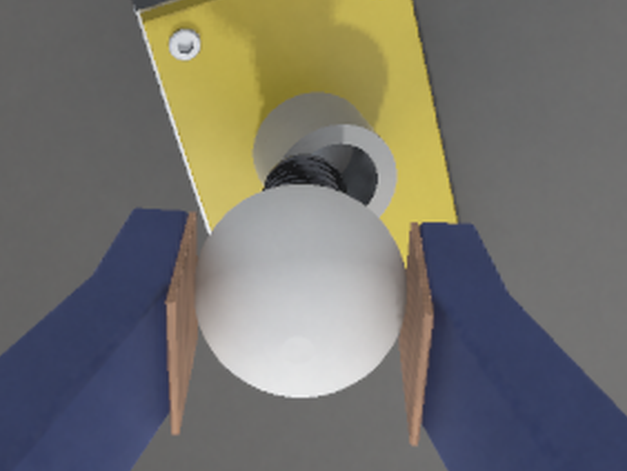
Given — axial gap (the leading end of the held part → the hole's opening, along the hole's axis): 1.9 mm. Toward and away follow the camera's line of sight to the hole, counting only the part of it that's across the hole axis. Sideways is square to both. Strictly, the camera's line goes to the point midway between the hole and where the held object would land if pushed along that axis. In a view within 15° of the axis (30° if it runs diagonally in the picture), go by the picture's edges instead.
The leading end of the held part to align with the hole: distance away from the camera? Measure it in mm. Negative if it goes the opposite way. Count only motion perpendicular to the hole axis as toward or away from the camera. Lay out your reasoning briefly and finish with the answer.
Leading end at [305, 191], hole at [335, 184]
Gap along the axis ≈ 1.9 mm
Pushed straight in, it lands at [301, 186]
Its miss has a component of 16.5 px nearer to the camera
Scale that way ≈ 5.25 px/mm
Offset = 16.5 / 5.25 = 3.1 mm
Answer: 3.1
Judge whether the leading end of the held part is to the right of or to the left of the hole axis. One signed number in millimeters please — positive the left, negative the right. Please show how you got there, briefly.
Leading end at [305, 191], hole at [335, 184]
Gap along the axis ≈ 1.9 mm
Pushed straight in, it lands at [301, 186]
Its miss has a component of 29.4 px to the left
Scale that way ≈ 6.08 px/mm
Offset = 29.4 / 6.08 = 4.8 mm
Answer: 4.8
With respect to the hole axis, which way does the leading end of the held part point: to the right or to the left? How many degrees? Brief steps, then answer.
Leading end at [305, 191]
30 mm back along its center line: [300, 286]
If it were straight, that would be at [361, 285]
The difference has a component of 51.3 px to the left
At about 7.3 px/mm, that's 51.3 / 7.3 = 7.0 mm
Its back end leans asin(7.0 / 30) = 13° that way, so its leading end points to the right
Answer: right, 13°
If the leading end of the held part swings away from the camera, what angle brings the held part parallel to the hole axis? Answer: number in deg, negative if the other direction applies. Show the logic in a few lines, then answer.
Leading end at [305, 191]
30 mm back along its center line: [300, 286]
If it were straight, that would be at [361, 285]
The difference has a component of 26.6 px nearer to the camera
At about 5.95 px/mm, that's 26.6 / 5.95 = 4.5 mm
Its back end leans asin(4.5 / 30) = 9° that way, so its leading end points further from the camera
Answer: -9
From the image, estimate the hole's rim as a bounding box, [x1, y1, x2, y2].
[292, 143, 377, 224]
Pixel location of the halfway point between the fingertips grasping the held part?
[301, 280]
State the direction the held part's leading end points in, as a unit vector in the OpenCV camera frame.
[-0.03, -0.34, 0.94]
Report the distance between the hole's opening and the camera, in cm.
17.2 cm
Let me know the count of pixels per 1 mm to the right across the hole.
6.0
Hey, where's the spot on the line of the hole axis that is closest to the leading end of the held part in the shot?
[338, 189]
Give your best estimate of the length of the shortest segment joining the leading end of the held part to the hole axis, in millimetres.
5.8 mm
